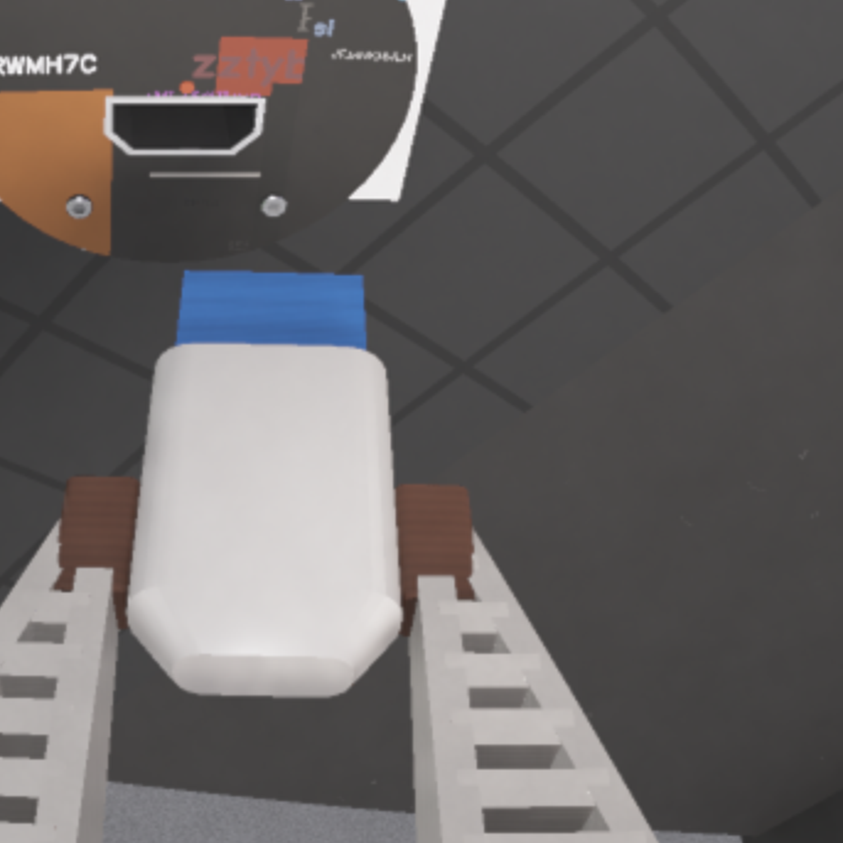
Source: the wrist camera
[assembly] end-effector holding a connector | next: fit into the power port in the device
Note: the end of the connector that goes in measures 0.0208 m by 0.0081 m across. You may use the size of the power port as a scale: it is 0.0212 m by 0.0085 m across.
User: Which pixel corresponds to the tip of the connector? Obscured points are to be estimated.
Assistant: (272, 297)

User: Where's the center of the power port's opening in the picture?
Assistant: (183, 126)

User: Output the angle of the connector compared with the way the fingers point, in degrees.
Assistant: 0.0 degrees

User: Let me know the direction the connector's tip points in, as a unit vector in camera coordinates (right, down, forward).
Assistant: [0.00, -0.80, 0.60]

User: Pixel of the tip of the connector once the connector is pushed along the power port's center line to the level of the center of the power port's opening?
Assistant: (236, 100)

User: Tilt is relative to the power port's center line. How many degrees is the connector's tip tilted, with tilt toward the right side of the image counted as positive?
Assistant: 7.8°

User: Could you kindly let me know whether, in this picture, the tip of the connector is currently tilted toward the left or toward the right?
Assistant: The tip is tilted toward the right.

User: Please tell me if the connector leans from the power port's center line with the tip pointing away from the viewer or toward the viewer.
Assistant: away

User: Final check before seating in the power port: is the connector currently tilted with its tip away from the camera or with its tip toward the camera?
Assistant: It is tilted with its tip 3.9° away from the camera.

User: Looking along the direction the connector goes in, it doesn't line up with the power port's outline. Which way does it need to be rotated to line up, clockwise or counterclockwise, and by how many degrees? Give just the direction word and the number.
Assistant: clockwise 4.8

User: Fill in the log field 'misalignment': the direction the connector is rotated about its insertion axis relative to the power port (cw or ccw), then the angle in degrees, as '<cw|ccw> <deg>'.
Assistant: ccw 4.8

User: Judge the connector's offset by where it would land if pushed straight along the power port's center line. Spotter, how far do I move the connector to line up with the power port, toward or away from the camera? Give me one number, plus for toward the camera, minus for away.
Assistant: -3 mm

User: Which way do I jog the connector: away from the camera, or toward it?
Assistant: away
